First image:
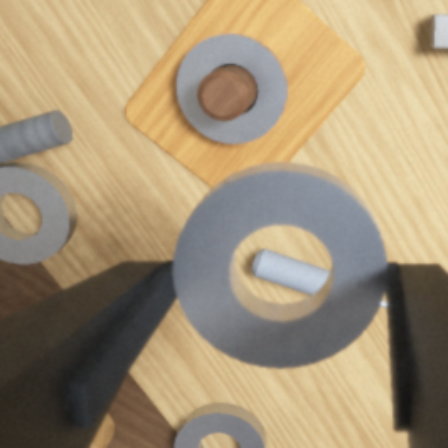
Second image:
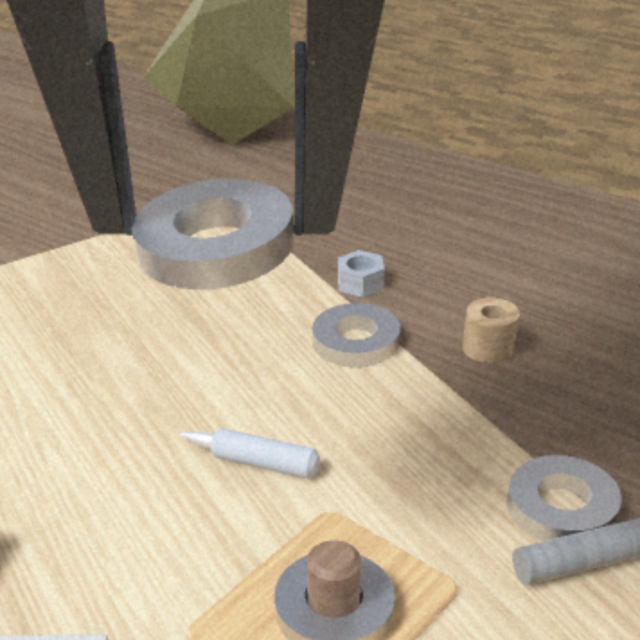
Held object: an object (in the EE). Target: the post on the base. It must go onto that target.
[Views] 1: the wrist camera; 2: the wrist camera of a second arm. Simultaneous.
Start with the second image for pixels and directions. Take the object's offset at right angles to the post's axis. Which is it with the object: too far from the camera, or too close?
Too far from the camera, 19.2 mm.
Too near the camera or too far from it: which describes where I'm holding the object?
Too far from it.
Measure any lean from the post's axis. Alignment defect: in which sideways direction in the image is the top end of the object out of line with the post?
Left
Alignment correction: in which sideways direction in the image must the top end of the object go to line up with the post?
Right
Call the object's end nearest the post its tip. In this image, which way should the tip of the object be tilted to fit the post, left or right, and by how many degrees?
Left, 3.0 degrees
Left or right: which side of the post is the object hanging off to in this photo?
left
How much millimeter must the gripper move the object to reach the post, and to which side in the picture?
25.0 mm to the right
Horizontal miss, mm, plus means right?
-25.0 mm
